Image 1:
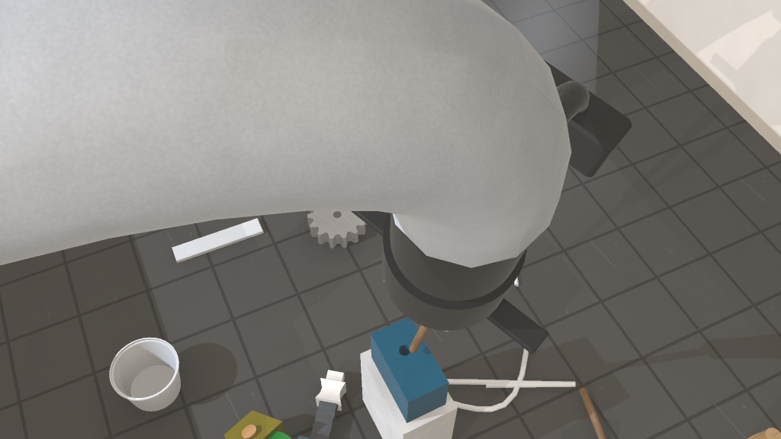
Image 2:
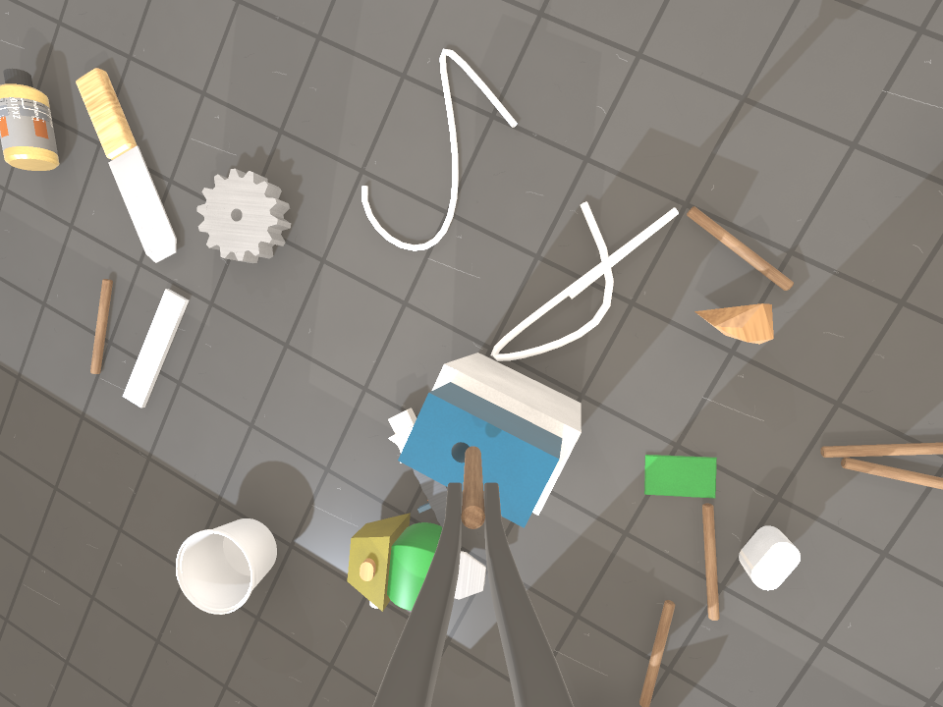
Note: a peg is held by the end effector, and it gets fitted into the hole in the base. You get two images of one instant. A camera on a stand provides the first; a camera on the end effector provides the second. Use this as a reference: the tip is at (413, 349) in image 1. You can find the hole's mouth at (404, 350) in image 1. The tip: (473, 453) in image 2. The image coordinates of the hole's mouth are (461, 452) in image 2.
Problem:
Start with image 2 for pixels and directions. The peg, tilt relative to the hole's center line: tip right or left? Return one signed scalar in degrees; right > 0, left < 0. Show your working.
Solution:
Tip at (473, 453)
50 mm back along its center line: (473, 497)
If it were straight, that would be at (437, 498)
The difference has a component of 34.7 px right
At about 3.57 px/mm, that's 34.7 / 3.57 = 9.7 mm
Its back end leans asin(9.7 / 50) = 11° that way, so its tip points left
Answer: -11

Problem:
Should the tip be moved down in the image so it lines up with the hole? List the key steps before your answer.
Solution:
Tip at (473, 453), hole at (461, 452)
Gap along the axis ≈ 6.4 mm
Pushed straight in, it lands at (476, 449)
Its miss has a component of 3.8 px up in the image
Scale that way ≈ 2.59 px/mm
Offset = 3.8 / 2.59 = 1.5 mm
Answer: Yes

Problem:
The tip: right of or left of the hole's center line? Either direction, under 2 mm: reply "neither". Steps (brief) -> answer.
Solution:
Tip at (473, 453), hole at (461, 452)
Gap along the axis ≈ 6.4 mm
Pushed straight in, it lands at (476, 449)
Its miss has a component of 15.0 px right
Scale that way ≈ 2.59 px/mm
Offset = 15.0 / 2.59 = 5.8 mm
Answer: Right

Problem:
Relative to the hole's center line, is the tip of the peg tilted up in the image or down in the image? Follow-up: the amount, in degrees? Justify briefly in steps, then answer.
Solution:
Tip at (473, 453)
50 mm back along its center line: (473, 497)
If it were straight, that would be at (437, 498)
The difference has a component of 2.2 px up in the image
At about 3.56 px/mm, that's 2.2 / 3.56 = 0.6 mm
Its back end leans asin(0.6 / 50) = 1° that way, so its tip points down in the image
Answer: 1° down

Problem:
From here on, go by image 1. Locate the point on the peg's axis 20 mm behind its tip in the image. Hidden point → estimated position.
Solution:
(419, 338)

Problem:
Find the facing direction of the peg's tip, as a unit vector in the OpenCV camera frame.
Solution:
[-0.16, 0.49, 0.85]

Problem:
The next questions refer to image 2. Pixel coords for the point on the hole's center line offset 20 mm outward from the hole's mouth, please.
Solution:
(448, 466)

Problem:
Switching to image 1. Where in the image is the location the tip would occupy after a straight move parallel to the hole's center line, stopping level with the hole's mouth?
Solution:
(412, 353)

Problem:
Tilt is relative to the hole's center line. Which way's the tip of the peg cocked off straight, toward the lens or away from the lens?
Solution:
Away

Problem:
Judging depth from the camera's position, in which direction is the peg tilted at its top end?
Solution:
Toward the camera's position
